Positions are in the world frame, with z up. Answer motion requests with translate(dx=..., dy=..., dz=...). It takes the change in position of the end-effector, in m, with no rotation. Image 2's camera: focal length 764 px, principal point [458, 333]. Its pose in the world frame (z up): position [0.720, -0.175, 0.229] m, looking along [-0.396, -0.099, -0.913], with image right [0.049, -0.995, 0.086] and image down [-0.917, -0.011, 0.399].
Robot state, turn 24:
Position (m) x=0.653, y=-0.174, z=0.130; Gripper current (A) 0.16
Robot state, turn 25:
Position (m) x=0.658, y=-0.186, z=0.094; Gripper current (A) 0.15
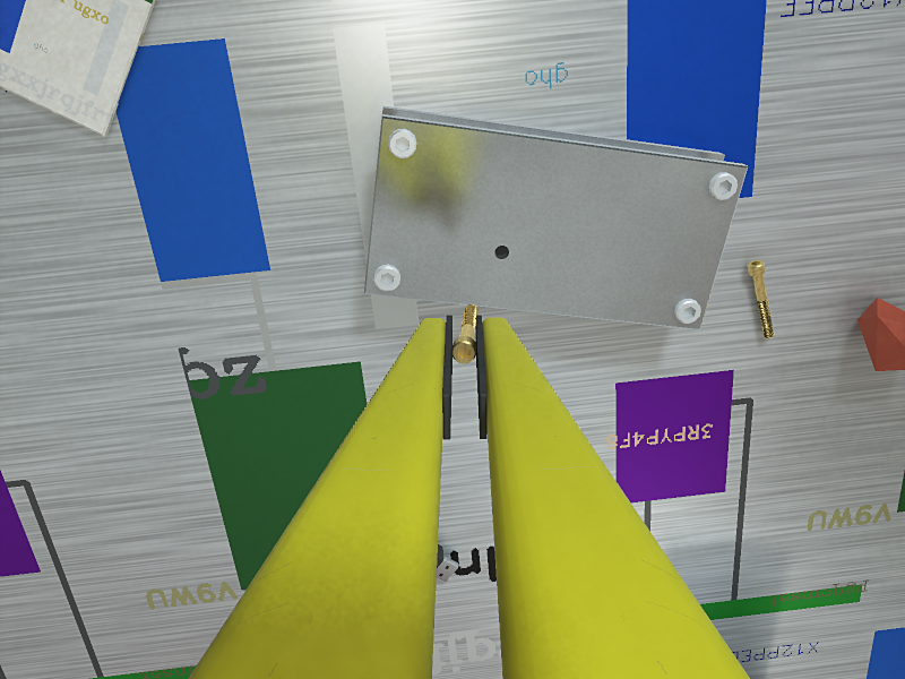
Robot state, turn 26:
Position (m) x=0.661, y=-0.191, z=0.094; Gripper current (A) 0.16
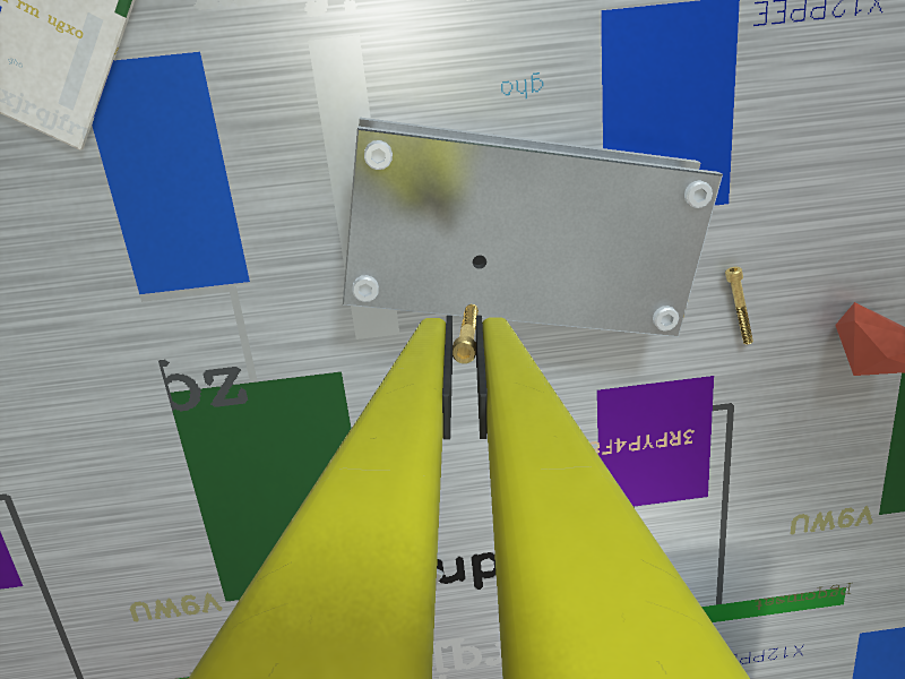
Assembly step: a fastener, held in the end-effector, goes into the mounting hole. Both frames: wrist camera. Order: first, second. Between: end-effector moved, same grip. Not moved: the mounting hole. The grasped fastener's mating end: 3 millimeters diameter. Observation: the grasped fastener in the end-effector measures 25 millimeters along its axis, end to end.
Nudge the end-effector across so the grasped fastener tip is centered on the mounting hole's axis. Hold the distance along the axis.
translate(dx=0.000, dy=-0.005, dz=0.000)
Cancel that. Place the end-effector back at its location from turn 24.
translate(dx=-0.008, dy=0.017, dz=0.036)
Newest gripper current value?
0.16 A
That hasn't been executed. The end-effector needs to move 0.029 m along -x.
translate(dx=-0.029, dy=0.000, dz=0.000)
